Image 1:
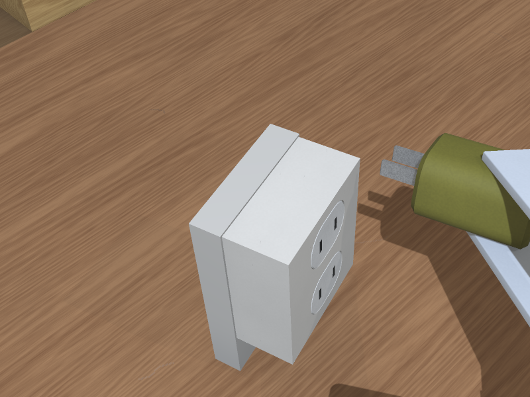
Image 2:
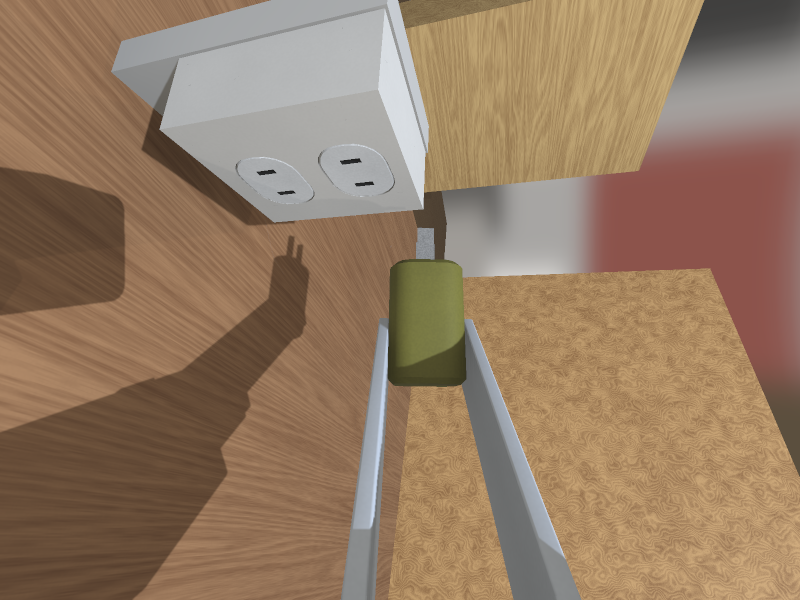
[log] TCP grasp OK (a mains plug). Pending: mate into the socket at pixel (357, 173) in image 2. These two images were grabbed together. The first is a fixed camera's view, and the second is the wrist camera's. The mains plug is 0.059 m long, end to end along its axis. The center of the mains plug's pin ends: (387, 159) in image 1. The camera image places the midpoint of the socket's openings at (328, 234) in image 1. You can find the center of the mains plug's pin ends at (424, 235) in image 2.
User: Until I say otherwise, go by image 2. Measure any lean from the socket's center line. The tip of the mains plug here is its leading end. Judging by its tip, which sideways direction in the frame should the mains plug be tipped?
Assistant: Right

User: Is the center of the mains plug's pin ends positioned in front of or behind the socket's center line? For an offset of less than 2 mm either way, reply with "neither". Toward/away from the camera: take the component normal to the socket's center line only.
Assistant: behind

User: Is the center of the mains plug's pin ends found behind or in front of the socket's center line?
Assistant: behind

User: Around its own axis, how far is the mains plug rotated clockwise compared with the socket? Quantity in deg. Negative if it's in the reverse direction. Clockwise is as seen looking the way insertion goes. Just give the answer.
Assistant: 15

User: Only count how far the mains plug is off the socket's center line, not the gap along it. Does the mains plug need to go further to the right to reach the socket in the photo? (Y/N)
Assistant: N

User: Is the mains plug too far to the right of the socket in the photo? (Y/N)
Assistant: Y
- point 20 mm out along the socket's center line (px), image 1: (376, 254)
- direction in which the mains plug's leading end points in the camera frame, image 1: [-0.87, -0.31, 0.39]
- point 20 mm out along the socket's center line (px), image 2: (352, 226)
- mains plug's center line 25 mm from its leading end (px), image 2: (424, 295)
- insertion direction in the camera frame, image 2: [0.05, -0.96, 0.27]
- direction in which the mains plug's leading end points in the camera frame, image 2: [0.01, -0.96, 0.27]
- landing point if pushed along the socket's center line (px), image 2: (425, 214)
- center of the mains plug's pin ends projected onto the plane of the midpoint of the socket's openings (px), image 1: (364, 151)

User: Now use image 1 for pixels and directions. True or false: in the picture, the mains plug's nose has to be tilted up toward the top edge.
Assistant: True
